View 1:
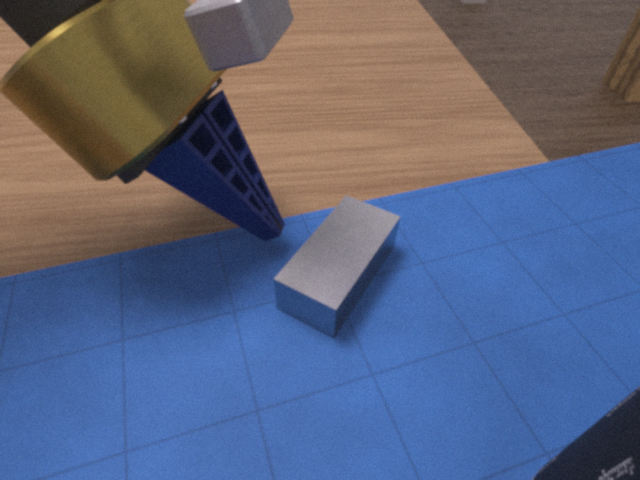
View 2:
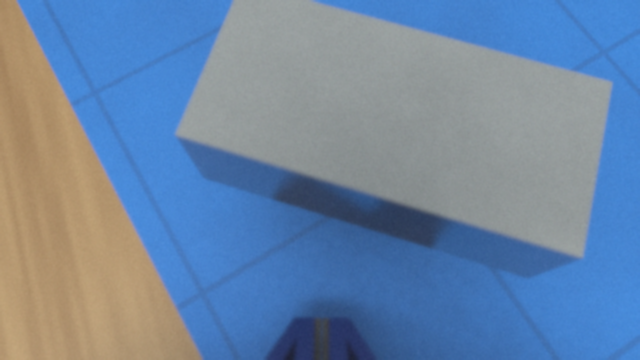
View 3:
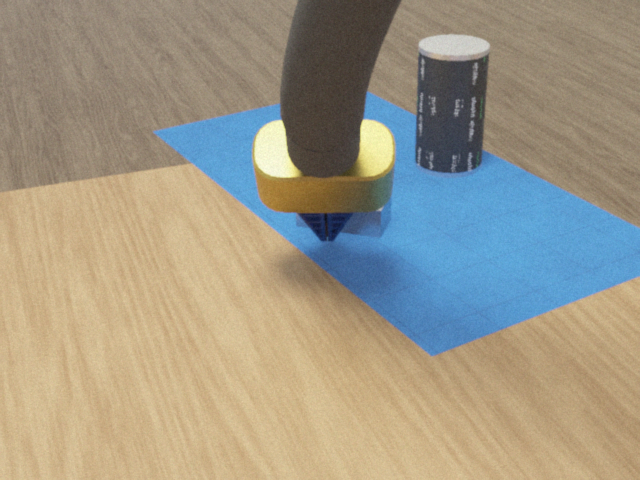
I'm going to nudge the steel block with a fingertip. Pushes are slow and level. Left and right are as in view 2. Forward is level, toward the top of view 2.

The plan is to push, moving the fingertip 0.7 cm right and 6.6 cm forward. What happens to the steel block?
It slides, and turns clockwise by about 45° (seen from above).

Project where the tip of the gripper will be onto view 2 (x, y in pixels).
(353, 44)

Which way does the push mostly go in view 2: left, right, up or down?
up

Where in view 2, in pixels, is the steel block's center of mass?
(388, 134)

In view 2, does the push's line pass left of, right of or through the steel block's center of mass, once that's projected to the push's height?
Left of it
